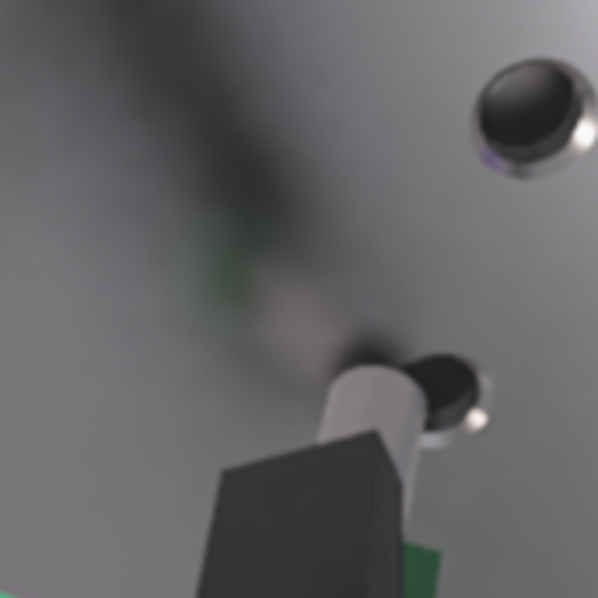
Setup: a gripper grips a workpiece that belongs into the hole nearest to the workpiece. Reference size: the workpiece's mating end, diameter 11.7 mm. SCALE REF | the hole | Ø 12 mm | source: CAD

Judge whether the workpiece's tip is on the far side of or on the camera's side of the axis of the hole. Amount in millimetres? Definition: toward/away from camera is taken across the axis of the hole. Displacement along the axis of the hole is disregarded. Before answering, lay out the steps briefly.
Tip at (377, 403), hole at (436, 401)
Gap along the axis ≈ 3.1 mm
Pushed straight in, it lands at (373, 388)
Its miss has a component of 29.7 px towards the camera
Scale that way ≈ 6.43 px/mm
Offset = 29.7 / 6.43 = 4.6 mm
Final answer: camera's side, 4.6 mm

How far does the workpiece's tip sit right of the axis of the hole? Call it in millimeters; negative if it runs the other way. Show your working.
Tip at (377, 403), hole at (436, 401)
Gap along the axis ≈ 3.1 mm
Pushed straight in, it lands at (373, 388)
Its miss has a component of 56.5 px left
Scale that way ≈ 8.09 px/mm
Offset = 56.5 / 8.09 = 7.0 mm
Final answer: -7.0

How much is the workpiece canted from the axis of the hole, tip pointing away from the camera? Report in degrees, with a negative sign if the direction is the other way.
-3

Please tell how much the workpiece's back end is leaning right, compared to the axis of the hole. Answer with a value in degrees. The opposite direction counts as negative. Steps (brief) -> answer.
Tip at (377, 403)
10 mm back along its center line: (365, 461)
If it were straight, that would be at (390, 454)
The difference has a component of 26.7 px left
At about 8.67 px/mm, that's 26.7 / 8.67 = 3.1 mm
Its back end leans asin(3.1 / 10) = 18° that way, so its tip points right
Final answer: -18

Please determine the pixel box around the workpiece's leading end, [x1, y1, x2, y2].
[330, 366, 425, 438]

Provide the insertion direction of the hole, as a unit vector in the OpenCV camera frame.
[-0.17, -0.57, 0.80]

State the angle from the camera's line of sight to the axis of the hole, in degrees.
38 degrees

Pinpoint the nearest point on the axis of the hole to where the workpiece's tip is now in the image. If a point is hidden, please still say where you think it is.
(440, 416)
